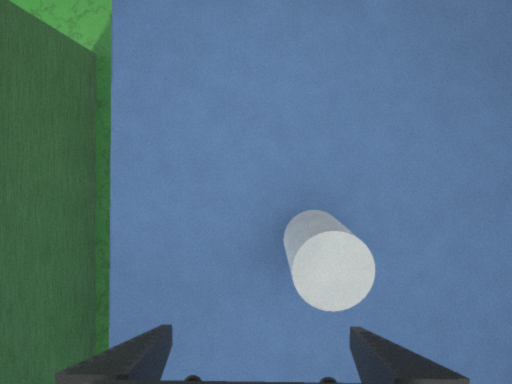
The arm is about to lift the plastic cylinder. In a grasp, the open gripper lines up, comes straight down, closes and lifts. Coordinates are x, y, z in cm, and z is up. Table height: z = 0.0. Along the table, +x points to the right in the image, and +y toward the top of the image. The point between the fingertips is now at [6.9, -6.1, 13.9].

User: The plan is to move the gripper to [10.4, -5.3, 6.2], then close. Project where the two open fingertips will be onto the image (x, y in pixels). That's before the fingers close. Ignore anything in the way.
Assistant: [261, 260] and [376, 261]

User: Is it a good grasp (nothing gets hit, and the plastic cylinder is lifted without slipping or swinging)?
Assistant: Yes

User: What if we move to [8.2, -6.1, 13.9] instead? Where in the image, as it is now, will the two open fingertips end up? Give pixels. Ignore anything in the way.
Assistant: [205, 334] and [383, 336]

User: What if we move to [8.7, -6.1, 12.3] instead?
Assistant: [222, 316] and [382, 318]

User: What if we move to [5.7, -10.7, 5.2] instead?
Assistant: [189, 333] and [296, 334]

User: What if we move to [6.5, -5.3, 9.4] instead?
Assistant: [186, 277] and [320, 278]

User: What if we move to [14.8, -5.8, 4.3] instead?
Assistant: [326, 259] and [432, 260]

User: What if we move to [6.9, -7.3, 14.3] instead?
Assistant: [170, 370] and [351, 372]

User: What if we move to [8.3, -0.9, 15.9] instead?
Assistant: [195, 217] and [413, 219]

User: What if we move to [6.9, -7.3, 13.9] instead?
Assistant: [173, 363] and [348, 365]
